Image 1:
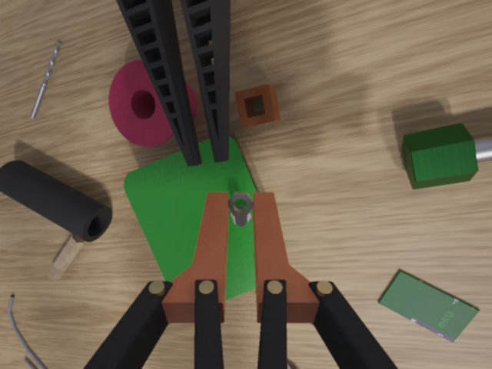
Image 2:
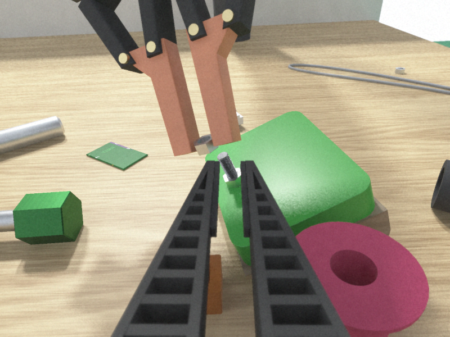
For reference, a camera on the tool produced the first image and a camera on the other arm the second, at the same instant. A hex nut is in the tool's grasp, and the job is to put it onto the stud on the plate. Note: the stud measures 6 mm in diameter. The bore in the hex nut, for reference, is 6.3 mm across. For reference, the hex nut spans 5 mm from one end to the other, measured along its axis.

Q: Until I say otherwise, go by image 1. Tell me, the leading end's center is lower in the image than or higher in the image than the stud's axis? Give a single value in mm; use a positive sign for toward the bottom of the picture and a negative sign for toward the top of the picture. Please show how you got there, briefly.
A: Leading end at (240, 202), stud at (241, 221)
Gap along the axis ≈ 12.5 mm
Pushed straight on, it lands at (240, 198)
Its miss has a component of 22.8 px toward the top of the picture
Scale that way ≈ 2.04 px/mm
Offset = 22.8 / 2.04 = 11.2 mm
So: -11.2

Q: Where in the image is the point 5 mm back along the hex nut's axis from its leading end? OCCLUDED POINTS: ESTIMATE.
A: (240, 205)

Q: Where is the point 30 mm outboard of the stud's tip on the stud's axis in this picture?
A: (242, 237)

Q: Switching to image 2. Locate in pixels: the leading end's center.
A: (208, 149)

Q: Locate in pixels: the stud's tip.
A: (222, 155)

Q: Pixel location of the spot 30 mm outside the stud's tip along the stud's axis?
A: (195, 104)

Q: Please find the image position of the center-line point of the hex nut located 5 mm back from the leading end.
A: (203, 139)

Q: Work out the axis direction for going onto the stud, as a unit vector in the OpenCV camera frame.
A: [0.39, 0.73, 0.56]

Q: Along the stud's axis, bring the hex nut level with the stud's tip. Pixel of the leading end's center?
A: (219, 169)

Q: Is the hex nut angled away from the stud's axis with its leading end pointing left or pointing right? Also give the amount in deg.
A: left, 4°
